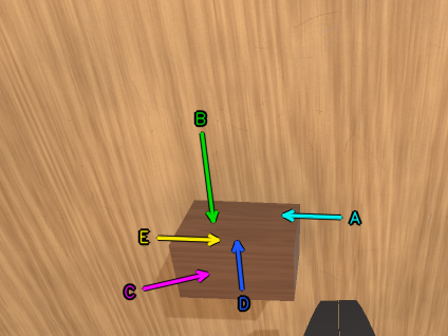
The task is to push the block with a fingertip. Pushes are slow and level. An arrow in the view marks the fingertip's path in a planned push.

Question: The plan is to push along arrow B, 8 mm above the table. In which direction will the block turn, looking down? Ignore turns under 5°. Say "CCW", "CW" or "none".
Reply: CCW
